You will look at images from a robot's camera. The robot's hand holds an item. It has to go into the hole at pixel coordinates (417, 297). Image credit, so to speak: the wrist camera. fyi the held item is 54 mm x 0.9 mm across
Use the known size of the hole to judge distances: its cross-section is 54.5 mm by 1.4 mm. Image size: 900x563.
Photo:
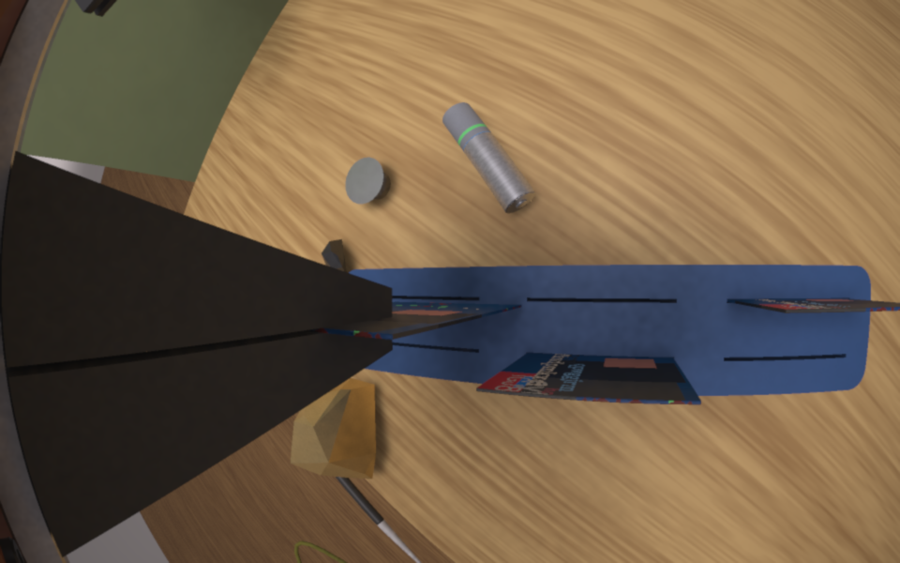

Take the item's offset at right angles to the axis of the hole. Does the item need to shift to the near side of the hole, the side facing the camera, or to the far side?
far
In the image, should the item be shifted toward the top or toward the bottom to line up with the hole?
Toward the top
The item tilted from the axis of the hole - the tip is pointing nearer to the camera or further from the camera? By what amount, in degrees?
Further, 1°
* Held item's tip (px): (454, 304)
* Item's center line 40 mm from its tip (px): (399, 311)
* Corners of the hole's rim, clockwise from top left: (367, 295), (477, 296), (477, 300), (367, 298)
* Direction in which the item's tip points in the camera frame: [0.42, 0.00, 0.91]
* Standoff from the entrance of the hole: 2 mm
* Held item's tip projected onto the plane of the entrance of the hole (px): (456, 304)
